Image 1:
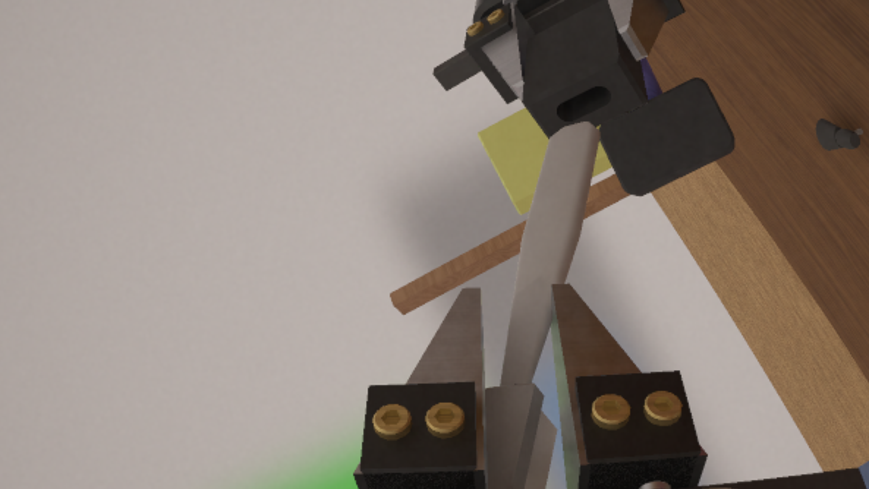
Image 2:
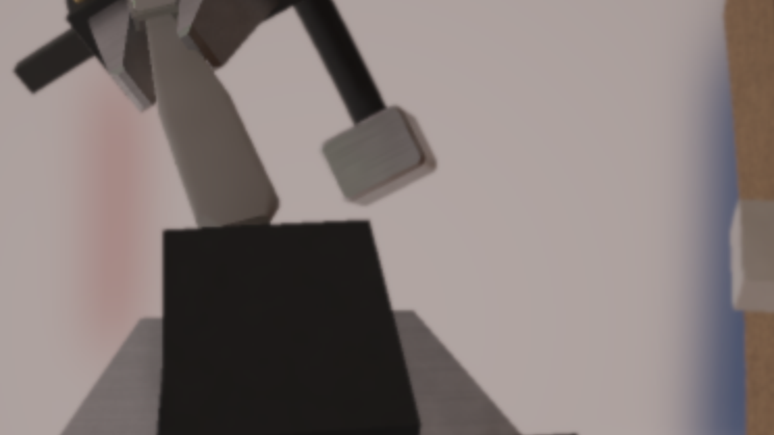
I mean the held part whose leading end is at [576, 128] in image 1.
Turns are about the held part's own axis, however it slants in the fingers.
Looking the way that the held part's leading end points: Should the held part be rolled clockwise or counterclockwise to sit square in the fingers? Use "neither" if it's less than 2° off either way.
Clockwise

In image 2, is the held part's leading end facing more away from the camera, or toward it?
Toward

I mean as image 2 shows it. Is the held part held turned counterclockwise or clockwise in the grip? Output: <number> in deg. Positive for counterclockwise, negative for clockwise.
-27

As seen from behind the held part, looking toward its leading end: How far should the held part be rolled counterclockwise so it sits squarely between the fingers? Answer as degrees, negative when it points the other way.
-27
